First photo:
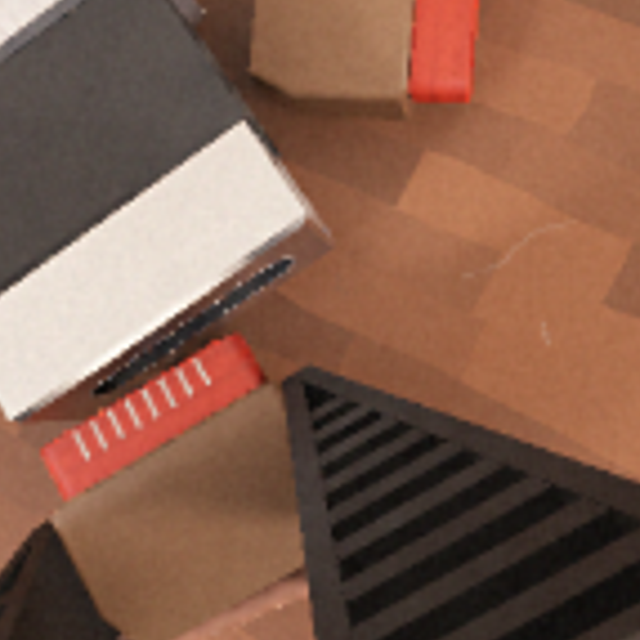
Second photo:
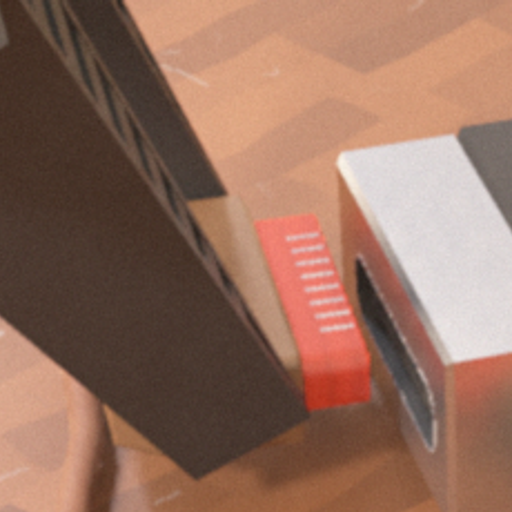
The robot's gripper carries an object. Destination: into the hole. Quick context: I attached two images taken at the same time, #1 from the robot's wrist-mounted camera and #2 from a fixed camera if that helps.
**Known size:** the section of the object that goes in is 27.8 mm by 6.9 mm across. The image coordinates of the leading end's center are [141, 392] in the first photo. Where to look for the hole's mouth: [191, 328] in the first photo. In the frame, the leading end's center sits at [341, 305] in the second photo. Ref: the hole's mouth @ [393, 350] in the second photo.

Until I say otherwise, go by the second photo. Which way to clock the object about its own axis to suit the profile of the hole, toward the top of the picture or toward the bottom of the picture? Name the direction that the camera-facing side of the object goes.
up

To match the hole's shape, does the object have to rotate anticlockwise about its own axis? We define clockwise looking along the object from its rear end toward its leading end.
yes

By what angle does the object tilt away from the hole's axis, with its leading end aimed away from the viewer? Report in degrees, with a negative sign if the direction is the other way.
-2

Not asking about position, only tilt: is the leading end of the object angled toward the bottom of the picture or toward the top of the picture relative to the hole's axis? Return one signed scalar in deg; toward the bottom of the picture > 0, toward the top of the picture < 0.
2

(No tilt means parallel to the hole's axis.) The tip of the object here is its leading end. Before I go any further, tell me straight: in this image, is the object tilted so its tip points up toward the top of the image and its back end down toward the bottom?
No

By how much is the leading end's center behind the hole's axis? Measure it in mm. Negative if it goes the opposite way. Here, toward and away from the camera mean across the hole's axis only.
7.6

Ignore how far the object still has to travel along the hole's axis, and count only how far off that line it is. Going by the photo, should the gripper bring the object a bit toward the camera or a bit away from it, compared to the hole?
A bit toward the camera, 7.6 mm.
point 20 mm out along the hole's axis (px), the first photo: [283, 471]
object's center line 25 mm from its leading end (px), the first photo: [243, 581]
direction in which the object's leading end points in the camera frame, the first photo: [-0.49, -0.85, 0.20]
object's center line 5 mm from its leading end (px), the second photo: [295, 312]
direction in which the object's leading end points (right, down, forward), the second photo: [0.95, -0.18, 0.24]
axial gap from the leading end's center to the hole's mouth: 3.0 mm
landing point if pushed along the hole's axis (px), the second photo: [368, 300]
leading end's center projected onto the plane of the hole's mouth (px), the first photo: [128, 372]
